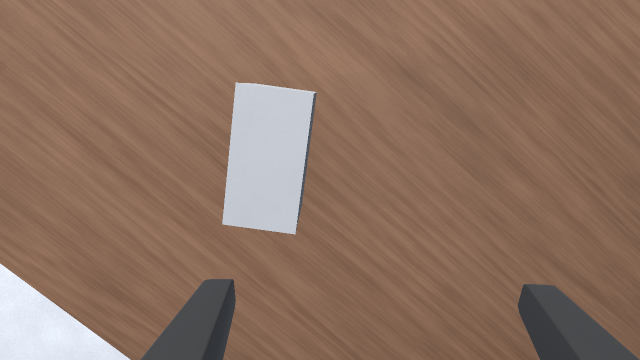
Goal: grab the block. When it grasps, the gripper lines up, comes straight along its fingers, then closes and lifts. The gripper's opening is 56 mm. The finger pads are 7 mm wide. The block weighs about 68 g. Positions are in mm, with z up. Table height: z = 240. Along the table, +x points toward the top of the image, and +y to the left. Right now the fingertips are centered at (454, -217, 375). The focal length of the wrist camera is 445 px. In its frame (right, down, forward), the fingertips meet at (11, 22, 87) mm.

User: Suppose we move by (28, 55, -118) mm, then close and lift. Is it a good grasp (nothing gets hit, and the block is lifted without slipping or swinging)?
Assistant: No

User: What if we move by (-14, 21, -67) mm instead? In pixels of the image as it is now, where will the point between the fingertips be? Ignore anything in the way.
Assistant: (294, 241)

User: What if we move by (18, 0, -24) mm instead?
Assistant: (368, 177)

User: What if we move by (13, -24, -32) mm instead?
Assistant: (457, 192)

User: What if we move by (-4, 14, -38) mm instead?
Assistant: (312, 244)

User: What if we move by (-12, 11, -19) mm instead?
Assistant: (321, 301)

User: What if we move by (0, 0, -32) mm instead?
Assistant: (364, 238)
